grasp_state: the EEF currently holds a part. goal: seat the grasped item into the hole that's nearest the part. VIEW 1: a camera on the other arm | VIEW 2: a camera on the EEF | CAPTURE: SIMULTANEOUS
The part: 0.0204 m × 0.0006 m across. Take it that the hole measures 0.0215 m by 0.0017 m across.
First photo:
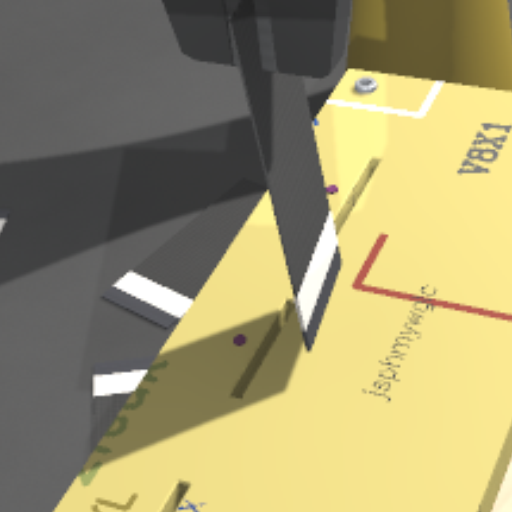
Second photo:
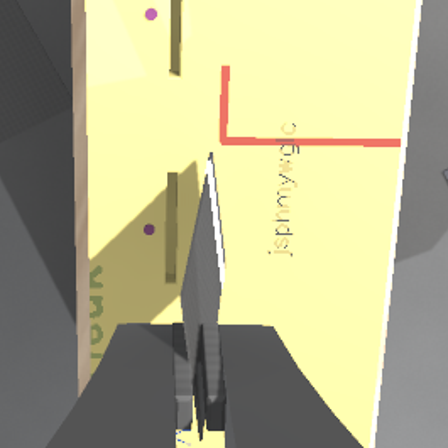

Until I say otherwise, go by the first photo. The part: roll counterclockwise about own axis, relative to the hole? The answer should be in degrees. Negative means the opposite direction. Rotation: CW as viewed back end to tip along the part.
8
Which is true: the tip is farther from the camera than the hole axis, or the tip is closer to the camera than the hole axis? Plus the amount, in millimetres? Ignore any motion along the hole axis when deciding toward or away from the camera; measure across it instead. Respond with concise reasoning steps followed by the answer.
The first photo: tip at (324,306), hole at (264,346)
The second photo: tip at (217,208), hole at (171,229)
Let g be the gap along the axis, d the offset away from the first photo's camera, and s the offset to the right in the first photo
s ≈ 9.6 mm
In the first photo it looks 4.7 mm out along the axis: 0.72 g + 0.69 d - 0.02 s = 4.7
In the second photo it looks -3.4 mm out along the axis: 0.42 g - 0.83 d - 0.37 s = -3.4
Solving: g = 4.7 mm, d = 2.2 mm
Answer: farther, 2.2 mm
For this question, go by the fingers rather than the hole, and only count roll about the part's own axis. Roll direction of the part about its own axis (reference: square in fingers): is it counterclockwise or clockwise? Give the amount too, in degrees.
counterclockwise, 8°
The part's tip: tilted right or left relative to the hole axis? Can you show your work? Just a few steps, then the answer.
Tip at (324,306)
30 mm back along its center line: (286,134)
If it were straight, that would be at (309,139)
The difference has a component of 21.7 px left
At about 7.54 px/mm, that's 21.7 / 7.54 = 2.9 mm
Its back end leans asin(2.9 / 30) = 6° that way, so its tip points right
Answer: right
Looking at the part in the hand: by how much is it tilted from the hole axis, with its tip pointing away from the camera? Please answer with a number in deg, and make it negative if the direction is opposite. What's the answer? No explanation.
-4
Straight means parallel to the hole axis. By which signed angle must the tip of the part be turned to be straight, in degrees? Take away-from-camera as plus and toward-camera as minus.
+4°
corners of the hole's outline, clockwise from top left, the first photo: (286,299), (296,301), (240,397), (229,394)
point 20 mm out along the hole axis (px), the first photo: (249,243)
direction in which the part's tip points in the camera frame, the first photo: [0.19, 0.75, 0.63]
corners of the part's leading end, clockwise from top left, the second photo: (209,153), (213,153), (225,261), (222,261)
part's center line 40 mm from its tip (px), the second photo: (199,322)
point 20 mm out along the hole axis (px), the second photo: (173,282)
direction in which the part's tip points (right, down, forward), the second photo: [0.13, -0.35, 0.93]
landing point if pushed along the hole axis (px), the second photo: (216,197)
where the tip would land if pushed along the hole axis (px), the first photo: (327,329)
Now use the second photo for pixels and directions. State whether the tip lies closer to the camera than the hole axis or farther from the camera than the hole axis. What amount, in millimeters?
closer, 5.5 mm
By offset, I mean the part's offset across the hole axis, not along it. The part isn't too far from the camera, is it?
No, it isn't.
